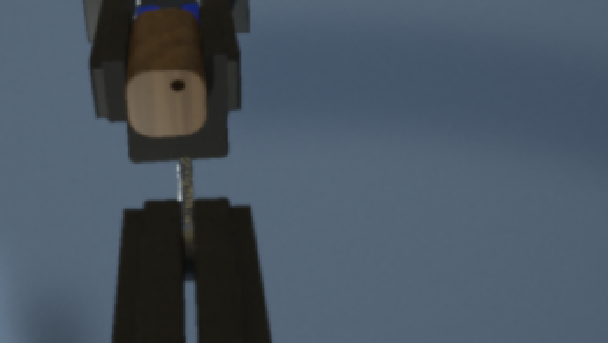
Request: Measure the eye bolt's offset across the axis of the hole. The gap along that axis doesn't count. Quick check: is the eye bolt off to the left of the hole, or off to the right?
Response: It's off to the right.
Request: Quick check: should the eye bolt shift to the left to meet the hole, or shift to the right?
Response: It should shift to the left.
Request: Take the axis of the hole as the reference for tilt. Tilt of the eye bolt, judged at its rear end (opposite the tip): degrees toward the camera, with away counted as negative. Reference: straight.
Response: 2.5°
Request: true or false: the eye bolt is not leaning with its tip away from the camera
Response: false
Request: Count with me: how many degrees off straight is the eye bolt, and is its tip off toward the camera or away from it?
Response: 2.5 degrees, away from the camera.
